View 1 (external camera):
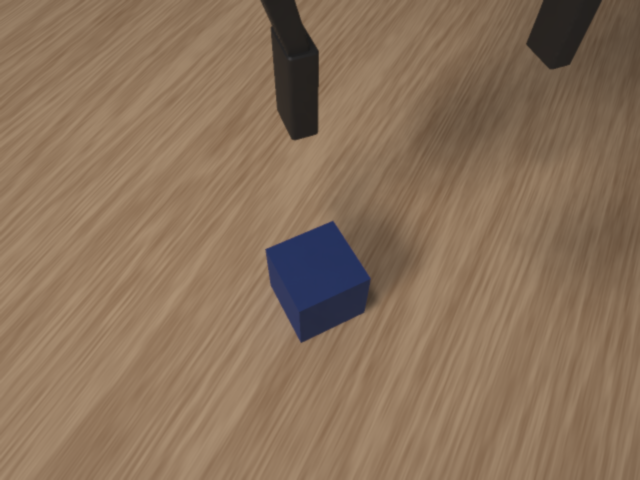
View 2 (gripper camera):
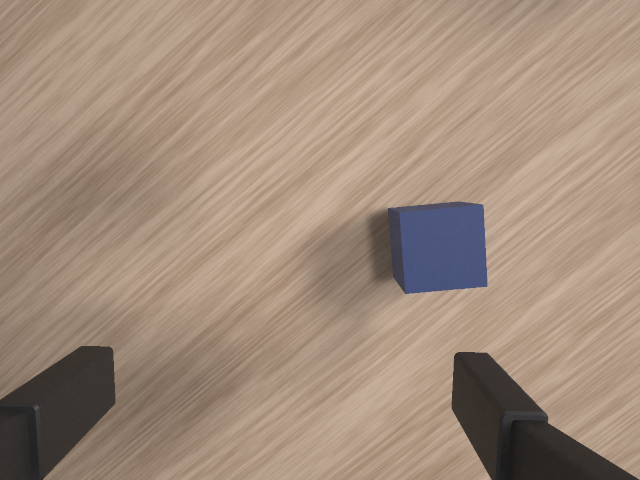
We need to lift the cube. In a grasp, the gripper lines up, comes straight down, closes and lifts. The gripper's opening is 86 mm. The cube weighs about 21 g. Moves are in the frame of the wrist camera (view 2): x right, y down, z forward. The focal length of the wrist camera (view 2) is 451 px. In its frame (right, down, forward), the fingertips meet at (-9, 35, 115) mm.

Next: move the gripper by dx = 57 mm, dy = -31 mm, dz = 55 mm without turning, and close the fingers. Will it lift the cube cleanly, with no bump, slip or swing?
Yes
